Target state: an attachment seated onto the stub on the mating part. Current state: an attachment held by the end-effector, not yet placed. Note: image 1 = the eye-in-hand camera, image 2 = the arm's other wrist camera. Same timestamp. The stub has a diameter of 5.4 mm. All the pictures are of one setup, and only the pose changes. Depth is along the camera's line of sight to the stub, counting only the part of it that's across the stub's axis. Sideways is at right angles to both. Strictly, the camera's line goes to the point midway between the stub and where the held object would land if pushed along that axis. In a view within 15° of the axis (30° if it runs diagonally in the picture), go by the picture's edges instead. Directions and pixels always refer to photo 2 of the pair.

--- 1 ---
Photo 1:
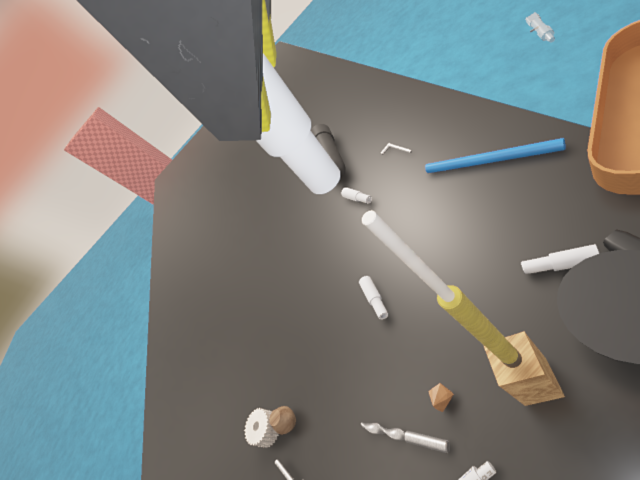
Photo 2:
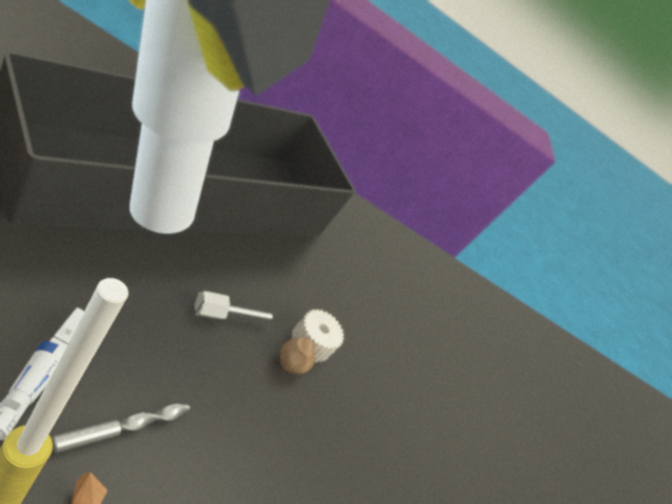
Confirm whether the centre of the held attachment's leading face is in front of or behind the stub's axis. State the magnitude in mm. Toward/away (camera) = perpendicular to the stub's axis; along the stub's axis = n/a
behind, 1.0 mm
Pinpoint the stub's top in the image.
x=113, y=289
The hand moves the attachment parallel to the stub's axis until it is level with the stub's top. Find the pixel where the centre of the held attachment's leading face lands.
x=120, y=287
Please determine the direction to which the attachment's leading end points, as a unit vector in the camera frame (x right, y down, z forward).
[-0.34, 0.66, 0.68]

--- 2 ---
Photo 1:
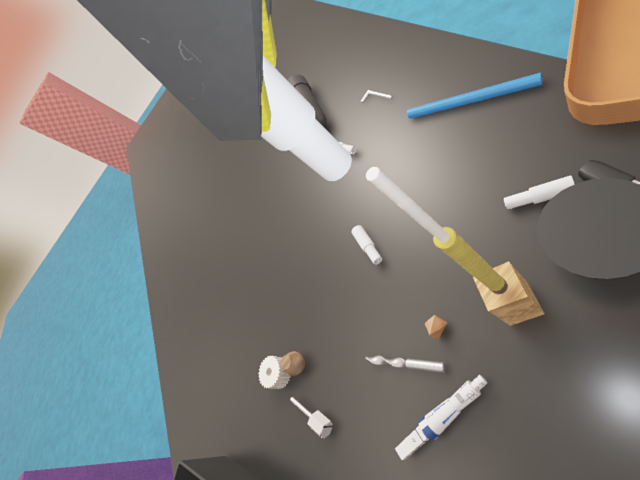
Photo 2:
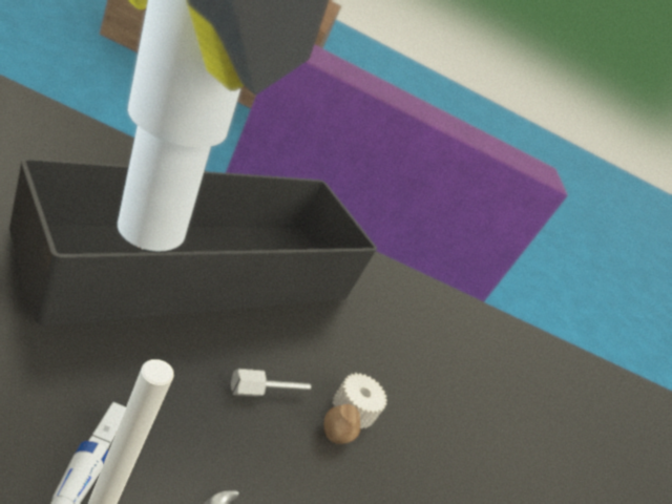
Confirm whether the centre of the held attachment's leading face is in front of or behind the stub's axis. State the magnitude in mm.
behind, 6.6 mm
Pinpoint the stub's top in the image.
x=158, y=371
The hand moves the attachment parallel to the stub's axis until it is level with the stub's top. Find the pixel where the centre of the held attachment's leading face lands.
x=117, y=328
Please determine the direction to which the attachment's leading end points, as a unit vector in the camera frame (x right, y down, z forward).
[-0.36, 0.75, 0.56]

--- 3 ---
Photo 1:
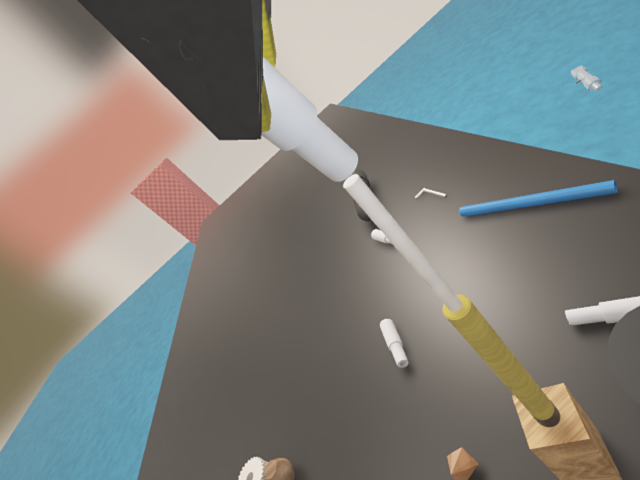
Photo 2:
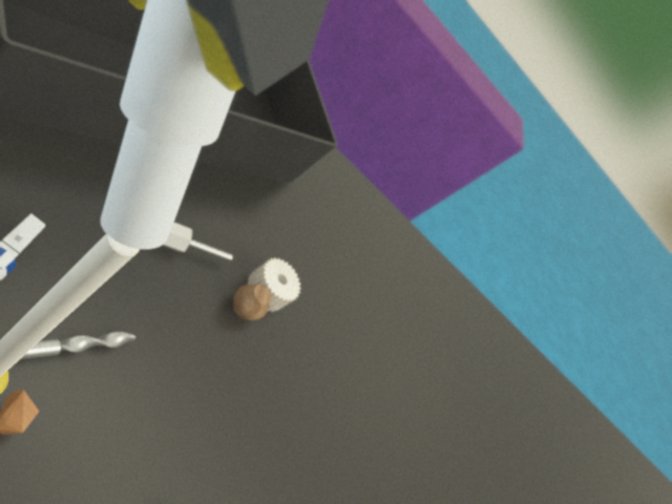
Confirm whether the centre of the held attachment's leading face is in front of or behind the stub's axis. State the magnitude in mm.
in front, 1.2 mm
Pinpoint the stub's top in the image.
x=125, y=240
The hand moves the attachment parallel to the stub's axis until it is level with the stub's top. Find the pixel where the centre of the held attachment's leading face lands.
x=119, y=242
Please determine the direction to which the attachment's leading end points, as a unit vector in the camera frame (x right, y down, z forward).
[-0.42, 0.74, 0.52]

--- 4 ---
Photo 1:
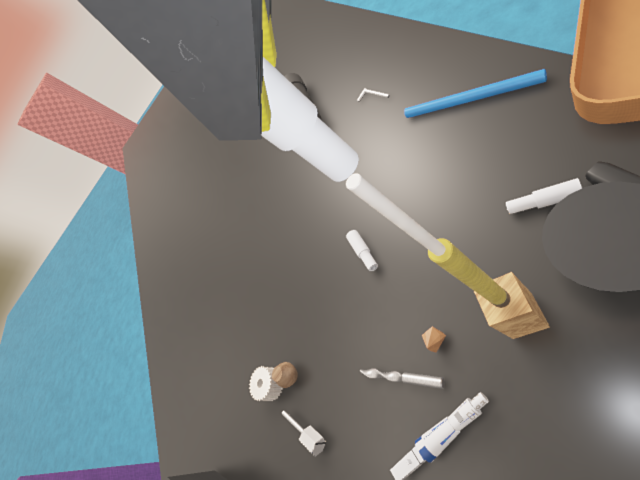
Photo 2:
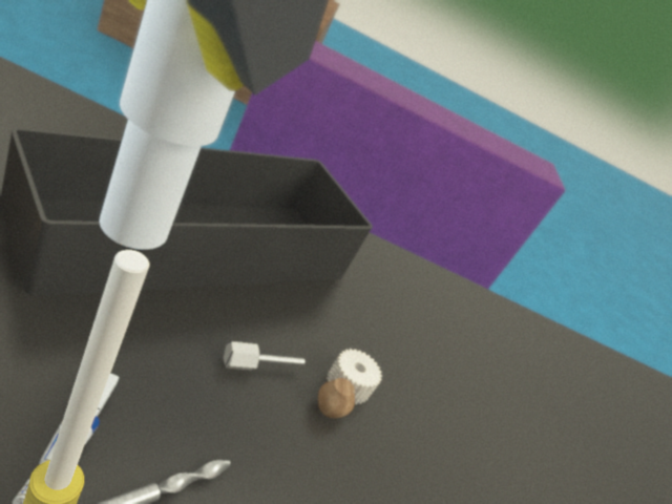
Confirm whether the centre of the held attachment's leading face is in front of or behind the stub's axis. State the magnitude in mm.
in front, 1.6 mm
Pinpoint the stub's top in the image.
x=132, y=260
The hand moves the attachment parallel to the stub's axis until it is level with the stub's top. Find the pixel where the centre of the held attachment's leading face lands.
x=122, y=263
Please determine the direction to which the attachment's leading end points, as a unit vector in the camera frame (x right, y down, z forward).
[-0.43, 0.74, 0.52]

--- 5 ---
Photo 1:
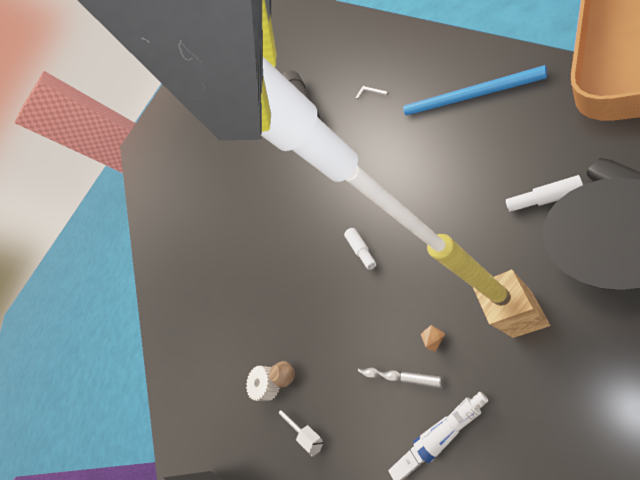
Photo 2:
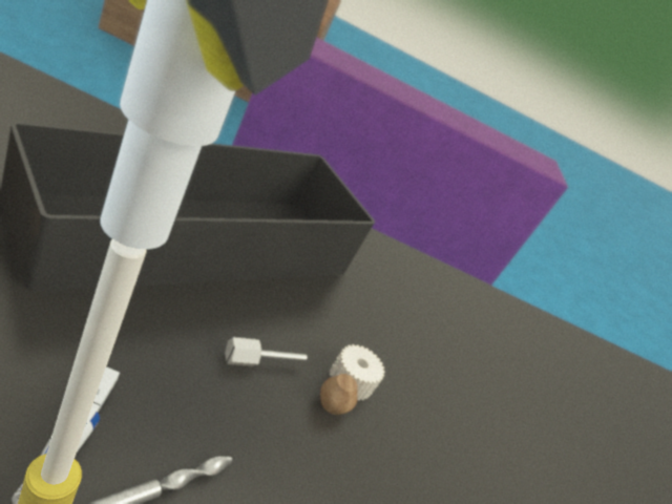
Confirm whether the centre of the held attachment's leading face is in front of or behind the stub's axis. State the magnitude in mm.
0.0 mm
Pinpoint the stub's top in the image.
x=129, y=245
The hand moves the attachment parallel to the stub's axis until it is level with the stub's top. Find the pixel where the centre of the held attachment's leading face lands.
x=129, y=245
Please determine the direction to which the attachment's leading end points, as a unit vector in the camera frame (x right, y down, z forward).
[-0.42, 0.74, 0.52]
